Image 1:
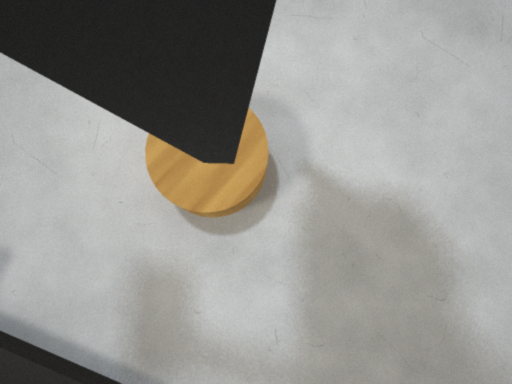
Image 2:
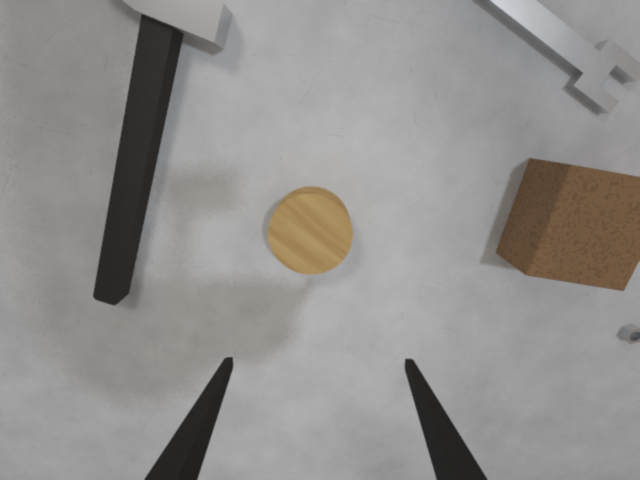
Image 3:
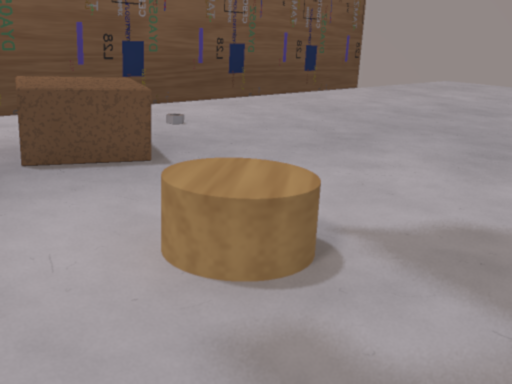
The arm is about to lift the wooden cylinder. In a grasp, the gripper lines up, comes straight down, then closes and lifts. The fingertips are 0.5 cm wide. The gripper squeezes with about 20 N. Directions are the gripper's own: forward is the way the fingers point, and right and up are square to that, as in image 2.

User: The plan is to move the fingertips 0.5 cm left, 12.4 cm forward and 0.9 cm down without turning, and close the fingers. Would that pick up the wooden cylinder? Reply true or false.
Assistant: false

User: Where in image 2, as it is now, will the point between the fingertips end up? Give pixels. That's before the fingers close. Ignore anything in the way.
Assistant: (313, 258)

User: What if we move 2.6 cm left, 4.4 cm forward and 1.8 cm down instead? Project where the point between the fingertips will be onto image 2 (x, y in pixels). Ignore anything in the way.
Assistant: (268, 333)

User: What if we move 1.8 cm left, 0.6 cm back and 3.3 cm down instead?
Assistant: (272, 442)

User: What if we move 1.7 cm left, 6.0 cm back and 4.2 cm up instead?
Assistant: (210, 391)

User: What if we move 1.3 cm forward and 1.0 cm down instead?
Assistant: (319, 361)

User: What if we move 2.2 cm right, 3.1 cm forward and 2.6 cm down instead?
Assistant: (365, 364)

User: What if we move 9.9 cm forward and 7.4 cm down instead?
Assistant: (320, 355)

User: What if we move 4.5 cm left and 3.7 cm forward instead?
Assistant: (225, 309)
